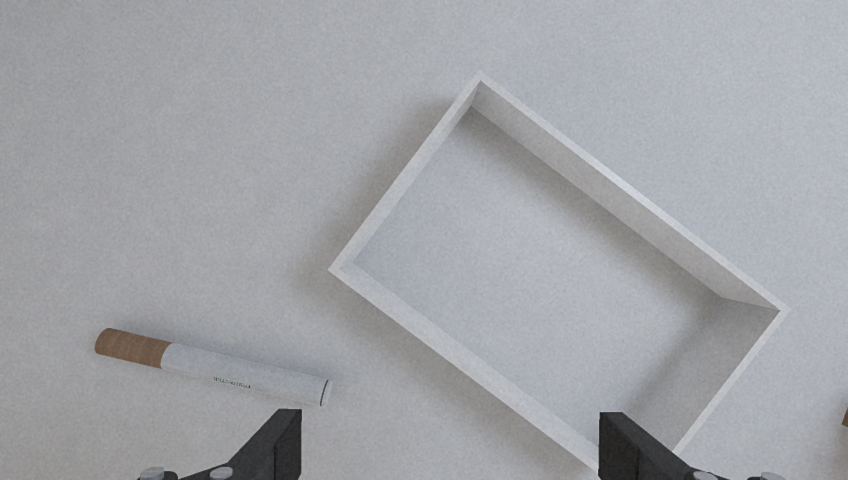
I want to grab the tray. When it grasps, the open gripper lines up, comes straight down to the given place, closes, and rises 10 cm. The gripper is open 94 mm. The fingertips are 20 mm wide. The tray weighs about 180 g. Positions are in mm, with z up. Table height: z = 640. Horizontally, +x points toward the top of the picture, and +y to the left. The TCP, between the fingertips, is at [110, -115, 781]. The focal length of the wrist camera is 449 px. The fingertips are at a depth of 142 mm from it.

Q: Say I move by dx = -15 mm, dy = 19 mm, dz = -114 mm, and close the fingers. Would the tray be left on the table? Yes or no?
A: Yes

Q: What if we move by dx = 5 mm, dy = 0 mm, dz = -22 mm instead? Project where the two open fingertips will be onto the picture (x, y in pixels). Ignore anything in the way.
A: [317, 400] and [574, 402]
